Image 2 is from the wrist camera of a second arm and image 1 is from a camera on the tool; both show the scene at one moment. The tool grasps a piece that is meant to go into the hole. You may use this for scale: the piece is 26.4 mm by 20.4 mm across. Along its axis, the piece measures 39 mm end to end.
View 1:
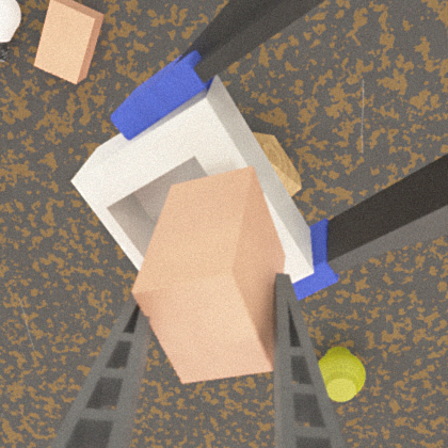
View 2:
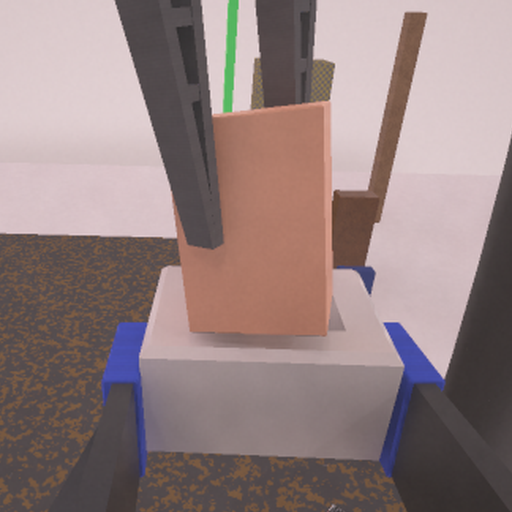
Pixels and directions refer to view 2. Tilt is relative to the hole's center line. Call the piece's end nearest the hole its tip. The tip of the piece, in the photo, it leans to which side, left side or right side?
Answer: right
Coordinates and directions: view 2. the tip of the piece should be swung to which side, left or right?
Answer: left
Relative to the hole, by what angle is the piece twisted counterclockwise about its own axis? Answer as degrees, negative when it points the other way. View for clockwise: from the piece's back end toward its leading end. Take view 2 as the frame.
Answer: -13
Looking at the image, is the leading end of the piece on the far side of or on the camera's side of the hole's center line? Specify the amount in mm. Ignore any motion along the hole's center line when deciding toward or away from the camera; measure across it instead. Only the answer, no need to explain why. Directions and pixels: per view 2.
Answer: Camera's side, 13 mm
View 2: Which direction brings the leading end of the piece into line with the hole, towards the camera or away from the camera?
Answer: Away
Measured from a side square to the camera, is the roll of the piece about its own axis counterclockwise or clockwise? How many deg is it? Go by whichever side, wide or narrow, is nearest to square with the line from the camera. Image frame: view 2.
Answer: Clockwise, 11 degrees
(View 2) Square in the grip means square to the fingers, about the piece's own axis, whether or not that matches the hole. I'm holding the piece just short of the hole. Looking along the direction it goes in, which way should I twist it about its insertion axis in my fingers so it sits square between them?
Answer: Clockwise
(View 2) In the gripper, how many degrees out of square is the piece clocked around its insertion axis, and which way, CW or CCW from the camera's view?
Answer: 24° CCW
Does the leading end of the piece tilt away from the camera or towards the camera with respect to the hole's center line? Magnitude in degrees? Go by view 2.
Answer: Towards, 7 degrees
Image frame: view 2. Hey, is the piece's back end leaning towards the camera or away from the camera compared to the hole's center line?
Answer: Away
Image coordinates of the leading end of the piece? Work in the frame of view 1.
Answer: (230, 220)
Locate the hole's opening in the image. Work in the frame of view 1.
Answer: (186, 235)
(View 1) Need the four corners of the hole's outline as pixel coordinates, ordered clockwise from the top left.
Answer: (105, 207), (194, 155), (264, 262), (178, 305)
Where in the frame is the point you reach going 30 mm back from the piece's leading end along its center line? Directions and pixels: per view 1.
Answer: (211, 302)
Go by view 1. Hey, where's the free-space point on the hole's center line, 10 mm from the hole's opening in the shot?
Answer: (180, 253)
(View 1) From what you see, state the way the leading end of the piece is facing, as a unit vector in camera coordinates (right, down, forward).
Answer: [0.13, -0.64, 0.75]
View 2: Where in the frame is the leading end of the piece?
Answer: (264, 313)
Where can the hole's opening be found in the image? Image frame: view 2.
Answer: (263, 297)
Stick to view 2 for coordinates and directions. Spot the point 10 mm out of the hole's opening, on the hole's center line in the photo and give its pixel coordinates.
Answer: (266, 259)
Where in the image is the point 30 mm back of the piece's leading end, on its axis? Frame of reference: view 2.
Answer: (254, 165)
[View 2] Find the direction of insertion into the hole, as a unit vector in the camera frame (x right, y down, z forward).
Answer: [0.00, 0.86, 0.52]
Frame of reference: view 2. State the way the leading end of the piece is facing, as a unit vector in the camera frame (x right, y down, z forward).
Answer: [0.11, 0.92, 0.38]
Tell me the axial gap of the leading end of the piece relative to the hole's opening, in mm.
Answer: 4 mm
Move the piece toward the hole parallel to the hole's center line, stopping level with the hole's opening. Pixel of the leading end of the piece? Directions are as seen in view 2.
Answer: (263, 327)
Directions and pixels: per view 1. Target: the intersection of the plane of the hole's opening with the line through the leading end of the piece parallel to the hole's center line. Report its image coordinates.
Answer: (231, 214)
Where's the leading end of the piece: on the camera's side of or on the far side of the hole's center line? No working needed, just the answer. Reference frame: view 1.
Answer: Camera's side
